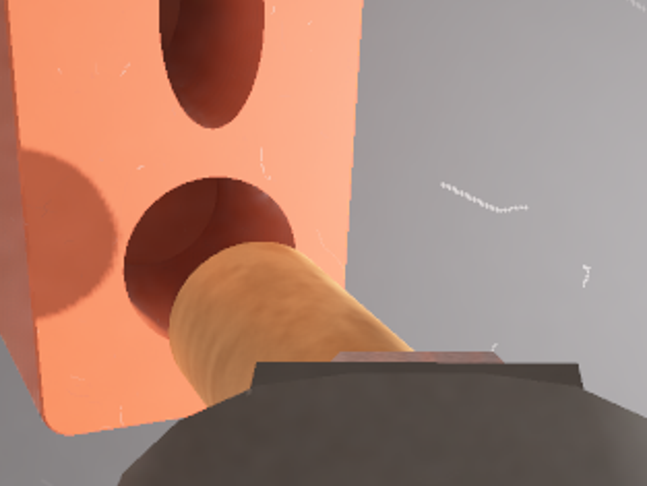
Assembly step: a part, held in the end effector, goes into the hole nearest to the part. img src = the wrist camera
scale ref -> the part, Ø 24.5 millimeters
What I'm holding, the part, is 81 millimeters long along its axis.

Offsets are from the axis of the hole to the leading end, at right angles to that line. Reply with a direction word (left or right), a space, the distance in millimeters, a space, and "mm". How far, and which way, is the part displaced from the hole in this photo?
left 1.3 mm
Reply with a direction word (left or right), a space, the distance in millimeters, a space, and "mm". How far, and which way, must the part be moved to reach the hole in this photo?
right 1.3 mm
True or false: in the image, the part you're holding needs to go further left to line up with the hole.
False
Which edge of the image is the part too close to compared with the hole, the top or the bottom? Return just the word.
bottom
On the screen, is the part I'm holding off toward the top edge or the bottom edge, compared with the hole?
bottom
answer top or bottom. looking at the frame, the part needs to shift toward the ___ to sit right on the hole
top
